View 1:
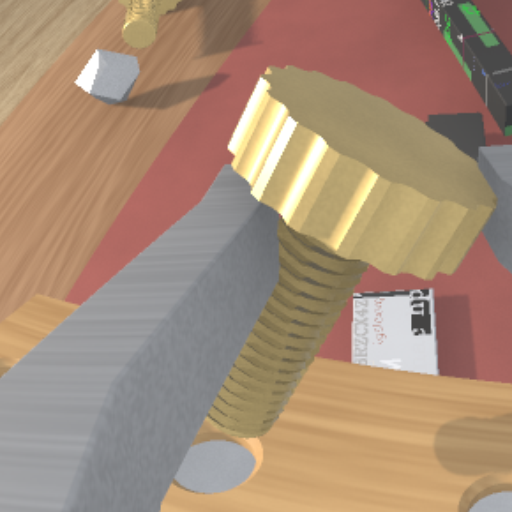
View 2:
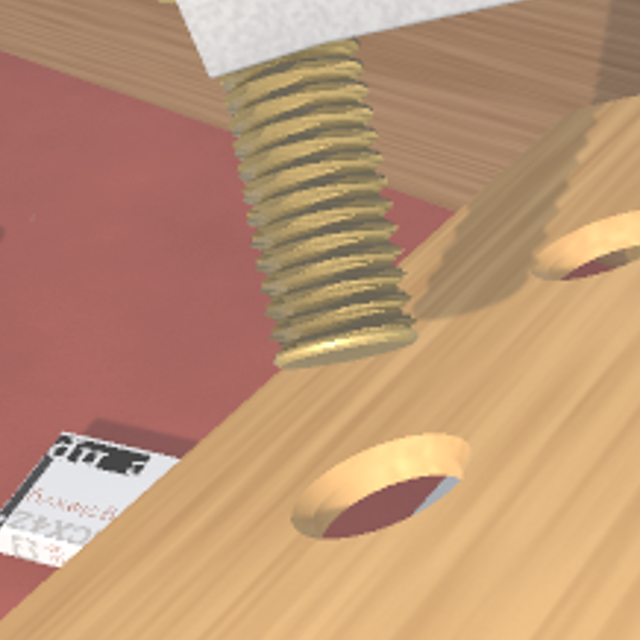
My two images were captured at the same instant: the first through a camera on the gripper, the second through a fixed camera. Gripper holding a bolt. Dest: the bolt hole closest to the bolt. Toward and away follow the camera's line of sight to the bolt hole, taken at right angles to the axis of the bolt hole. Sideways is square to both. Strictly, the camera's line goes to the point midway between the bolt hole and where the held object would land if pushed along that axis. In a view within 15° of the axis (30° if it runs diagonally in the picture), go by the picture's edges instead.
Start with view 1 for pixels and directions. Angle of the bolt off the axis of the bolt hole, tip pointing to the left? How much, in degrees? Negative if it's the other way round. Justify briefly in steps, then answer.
Tip at (233, 406)
50 mm back along its center line: (329, 232)
If it were straight, that would be at (205, 204)
The difference has a component of 116.8 px to the right
At about 5.26 px/mm, that's 116.8 / 5.26 = 22.2 mm
Its rear end leans asin(22.2 / 50) = 26° that way, so its tip points to the left
So: 26
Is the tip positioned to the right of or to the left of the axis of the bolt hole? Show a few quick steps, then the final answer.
Tip at (233, 406), bolt hole at (211, 455)
Gap along the axis ≈ 15.8 mm
Pushed straight in, it lands at (242, 454)
Its miss has a component of 30.8 px to the right
Scale that way ≈ 4.13 px/mm
Offset = 30.8 / 4.13 = 7.5 mm
So: right
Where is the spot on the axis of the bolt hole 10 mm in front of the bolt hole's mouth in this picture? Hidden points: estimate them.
(204, 425)
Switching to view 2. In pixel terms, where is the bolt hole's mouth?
(380, 484)
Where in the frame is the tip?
(347, 354)
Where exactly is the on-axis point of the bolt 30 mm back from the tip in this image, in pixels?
(304, 137)
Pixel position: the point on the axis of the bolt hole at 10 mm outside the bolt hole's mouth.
(352, 418)
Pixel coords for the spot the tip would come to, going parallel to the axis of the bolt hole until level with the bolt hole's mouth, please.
(391, 456)
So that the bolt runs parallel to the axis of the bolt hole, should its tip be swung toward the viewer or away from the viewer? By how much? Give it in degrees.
away, 25 degrees
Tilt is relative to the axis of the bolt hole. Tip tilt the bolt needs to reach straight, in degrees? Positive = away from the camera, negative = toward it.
+25°
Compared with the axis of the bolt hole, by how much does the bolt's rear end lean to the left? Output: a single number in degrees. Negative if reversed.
-12
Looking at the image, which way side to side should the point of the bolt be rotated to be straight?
Right
